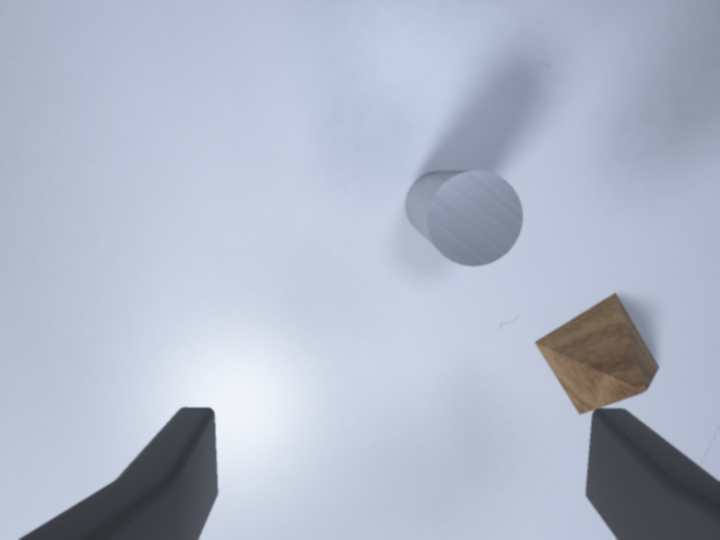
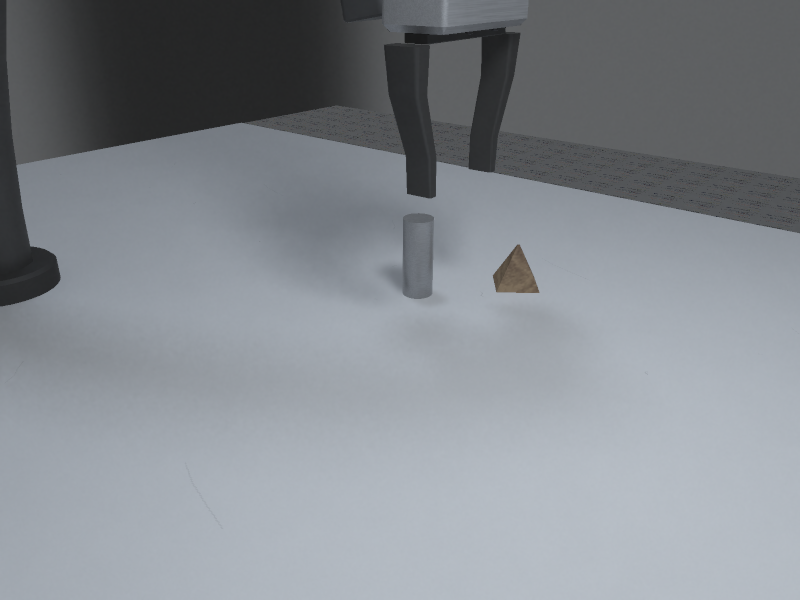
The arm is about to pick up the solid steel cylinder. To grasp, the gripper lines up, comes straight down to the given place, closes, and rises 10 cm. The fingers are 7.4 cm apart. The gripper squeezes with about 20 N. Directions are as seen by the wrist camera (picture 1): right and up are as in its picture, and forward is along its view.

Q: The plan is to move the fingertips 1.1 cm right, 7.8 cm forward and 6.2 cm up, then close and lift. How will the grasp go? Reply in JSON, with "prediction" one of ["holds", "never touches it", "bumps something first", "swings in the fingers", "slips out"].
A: {"prediction": "holds"}

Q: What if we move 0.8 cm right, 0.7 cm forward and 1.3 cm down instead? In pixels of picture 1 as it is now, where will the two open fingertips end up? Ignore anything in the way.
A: (264, 503) and (612, 503)

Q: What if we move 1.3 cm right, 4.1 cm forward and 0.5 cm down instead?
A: (304, 424) and (576, 425)

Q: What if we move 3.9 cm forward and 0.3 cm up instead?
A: (253, 394) and (529, 395)

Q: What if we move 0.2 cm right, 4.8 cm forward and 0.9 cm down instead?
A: (265, 431) and (525, 432)
